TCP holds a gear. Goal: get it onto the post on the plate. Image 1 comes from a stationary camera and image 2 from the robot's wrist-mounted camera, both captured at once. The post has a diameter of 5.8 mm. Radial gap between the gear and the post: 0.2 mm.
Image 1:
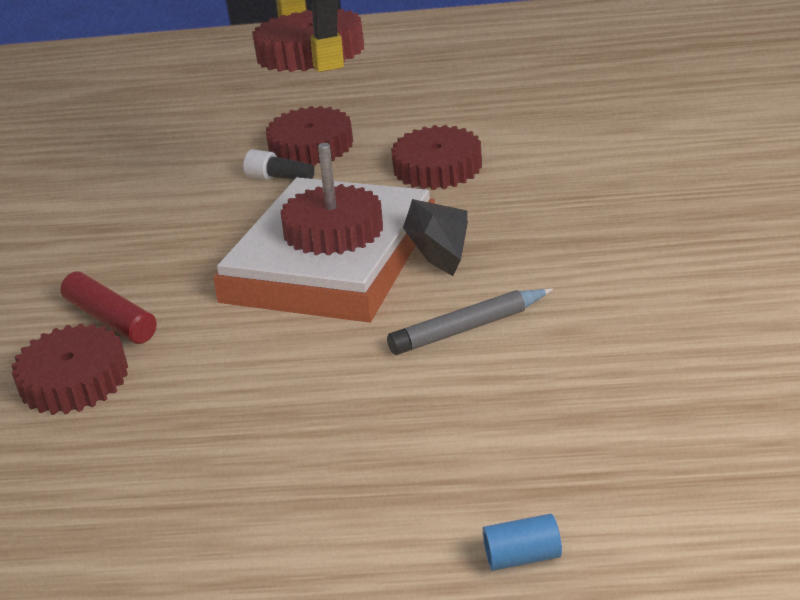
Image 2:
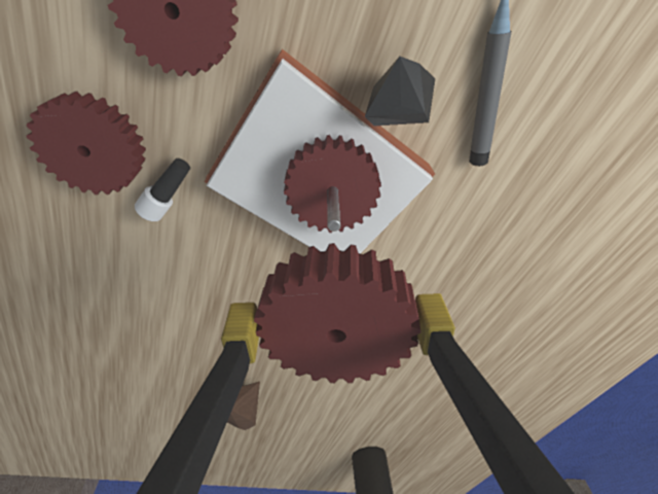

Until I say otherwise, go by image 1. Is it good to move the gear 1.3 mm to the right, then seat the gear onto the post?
No. Swing the gear's back end 2.6° to the right and 3.0° nearer to the camera, pivoting on its leading end. Then make that move, and guide it straight on.

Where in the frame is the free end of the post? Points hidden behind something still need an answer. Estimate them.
(323, 145)

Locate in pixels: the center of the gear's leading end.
(310, 53)

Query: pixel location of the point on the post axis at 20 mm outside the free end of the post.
(319, 107)

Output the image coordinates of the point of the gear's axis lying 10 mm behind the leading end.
(307, 32)

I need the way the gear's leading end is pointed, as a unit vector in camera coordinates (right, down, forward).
[0.12, 0.87, 0.48]

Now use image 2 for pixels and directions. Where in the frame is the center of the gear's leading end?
(337, 304)

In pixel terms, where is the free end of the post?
(334, 226)

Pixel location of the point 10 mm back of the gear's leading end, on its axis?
(336, 326)

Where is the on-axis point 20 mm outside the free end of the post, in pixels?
(335, 252)

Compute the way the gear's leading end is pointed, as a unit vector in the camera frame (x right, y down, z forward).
[0.05, -0.60, 0.80]

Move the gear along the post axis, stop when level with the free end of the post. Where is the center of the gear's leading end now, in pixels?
(334, 229)

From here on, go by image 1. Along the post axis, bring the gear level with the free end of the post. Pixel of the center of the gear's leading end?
(321, 145)

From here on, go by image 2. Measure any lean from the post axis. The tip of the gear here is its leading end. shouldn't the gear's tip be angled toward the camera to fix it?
no

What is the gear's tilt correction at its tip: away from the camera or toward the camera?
The tip needs 1.8° away from the camera.
